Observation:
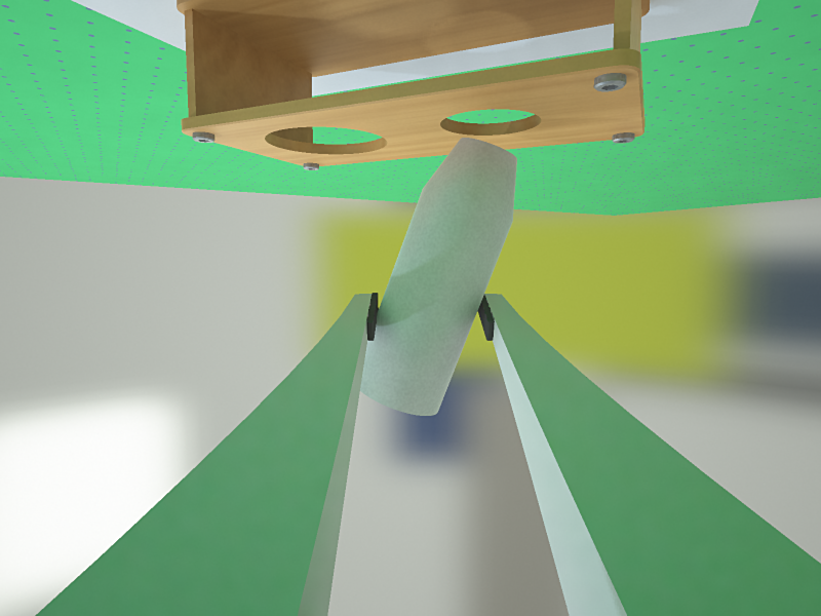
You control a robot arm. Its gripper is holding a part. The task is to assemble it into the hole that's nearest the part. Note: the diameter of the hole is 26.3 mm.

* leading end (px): [488, 149]
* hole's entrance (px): [490, 123]
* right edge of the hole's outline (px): [541, 121]
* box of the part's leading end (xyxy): [460, 137, 517, 161]
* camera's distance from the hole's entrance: 14.6 cm
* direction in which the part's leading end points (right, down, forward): [0.35, -0.93, -0.13]
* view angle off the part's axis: 79°
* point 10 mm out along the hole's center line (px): [489, 162]
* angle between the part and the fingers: 76°
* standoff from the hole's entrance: 6.3 mm
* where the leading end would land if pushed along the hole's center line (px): [488, 125]
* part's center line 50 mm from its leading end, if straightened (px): [485, 334]
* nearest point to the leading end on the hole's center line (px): [489, 148]
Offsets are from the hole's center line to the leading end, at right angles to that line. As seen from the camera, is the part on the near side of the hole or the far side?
far
